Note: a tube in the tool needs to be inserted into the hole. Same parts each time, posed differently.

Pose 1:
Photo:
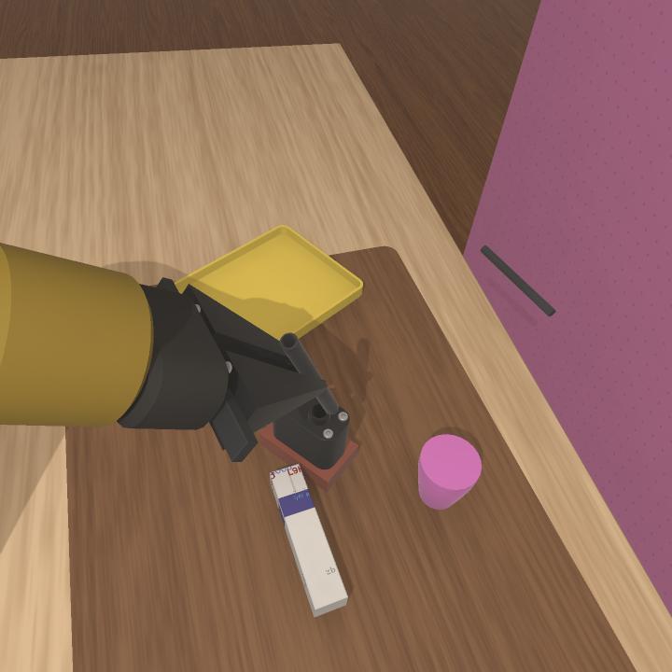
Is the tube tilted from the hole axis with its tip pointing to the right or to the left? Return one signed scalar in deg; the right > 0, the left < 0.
14

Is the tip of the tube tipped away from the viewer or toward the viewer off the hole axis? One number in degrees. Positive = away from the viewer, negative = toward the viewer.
16

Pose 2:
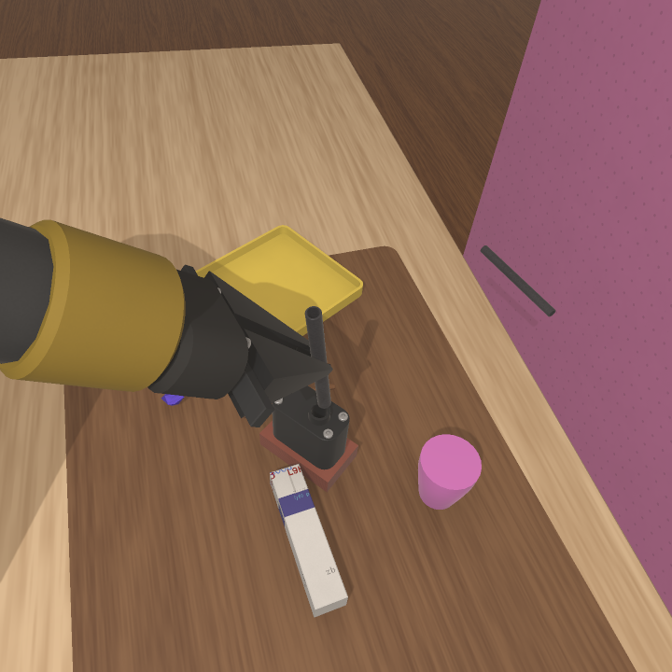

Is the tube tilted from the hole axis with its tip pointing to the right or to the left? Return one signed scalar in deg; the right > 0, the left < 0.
6

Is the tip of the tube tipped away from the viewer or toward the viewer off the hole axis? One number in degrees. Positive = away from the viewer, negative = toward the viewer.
7

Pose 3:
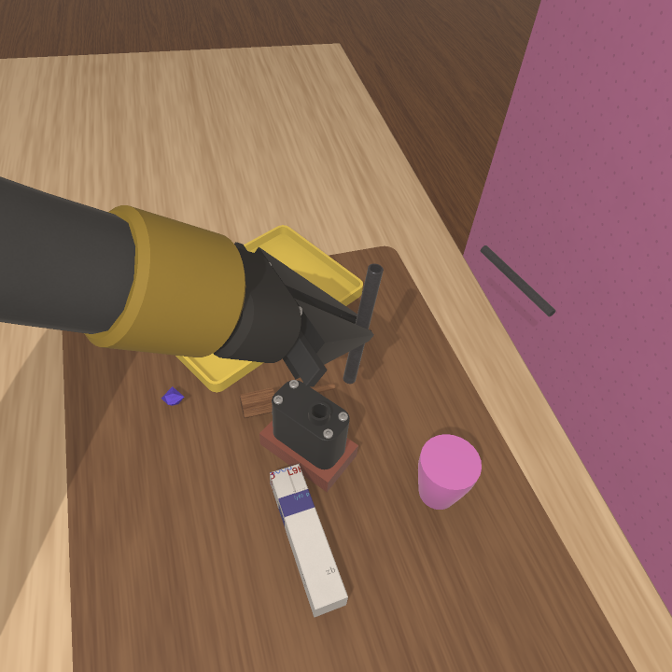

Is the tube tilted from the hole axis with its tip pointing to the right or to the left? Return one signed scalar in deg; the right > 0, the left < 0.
-4

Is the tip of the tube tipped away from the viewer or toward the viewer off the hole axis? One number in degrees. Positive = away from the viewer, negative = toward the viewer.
-3

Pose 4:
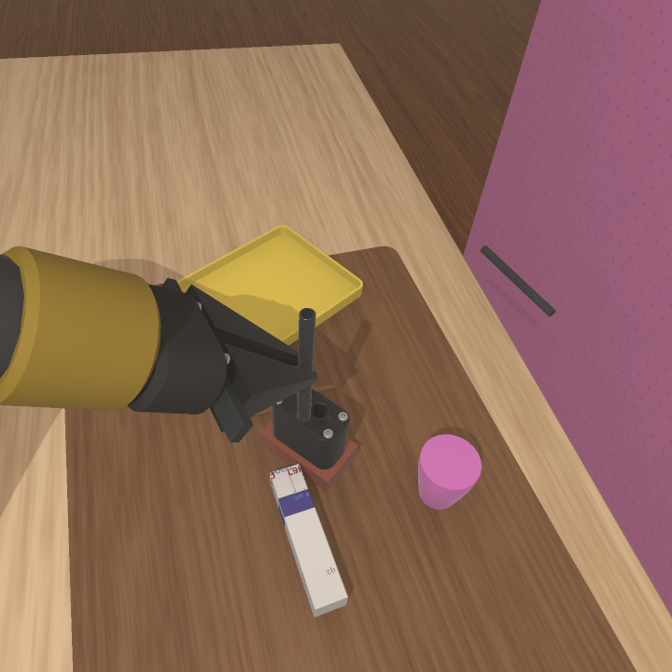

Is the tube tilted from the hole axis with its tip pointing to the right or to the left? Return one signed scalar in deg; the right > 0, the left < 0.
0

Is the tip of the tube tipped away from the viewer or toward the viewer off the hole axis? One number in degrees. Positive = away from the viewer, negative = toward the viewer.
0
